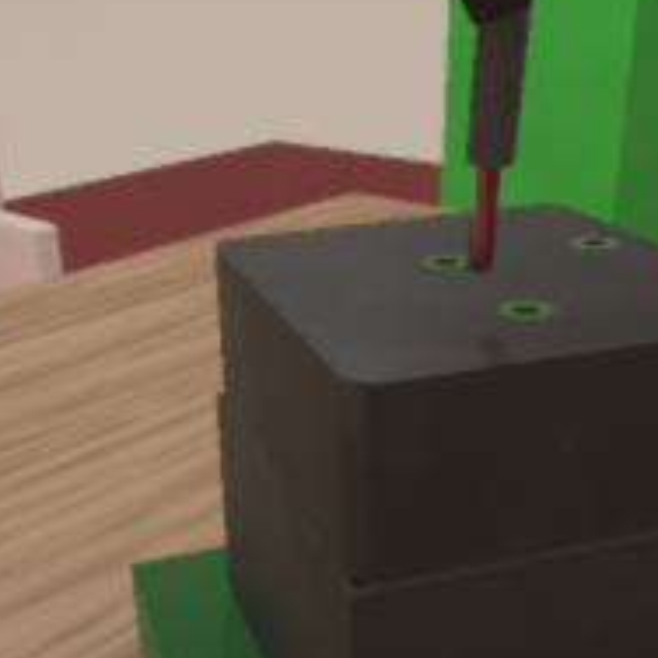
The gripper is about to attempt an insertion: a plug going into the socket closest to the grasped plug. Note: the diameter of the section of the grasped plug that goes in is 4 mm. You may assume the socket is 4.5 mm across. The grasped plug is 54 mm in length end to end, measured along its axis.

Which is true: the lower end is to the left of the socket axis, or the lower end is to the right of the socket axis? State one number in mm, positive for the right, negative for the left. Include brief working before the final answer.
Lower end at [479, 270], socket at [526, 310]
Gap along the axis ≈ 8.2 mm
Pushed straight in, it lands at [476, 317]
Its miss has a component of 48.9 px to the left
Scale that way ≈ 5.95 px/mm
Offset = 48.9 / 5.95 = 8.2 mm
Answer: -8.2
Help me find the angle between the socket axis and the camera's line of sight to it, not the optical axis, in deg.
72
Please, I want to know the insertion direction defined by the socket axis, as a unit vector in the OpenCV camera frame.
[0.04, 0.88, 0.48]
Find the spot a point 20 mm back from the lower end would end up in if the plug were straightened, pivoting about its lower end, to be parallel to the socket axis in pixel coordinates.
[486, 145]
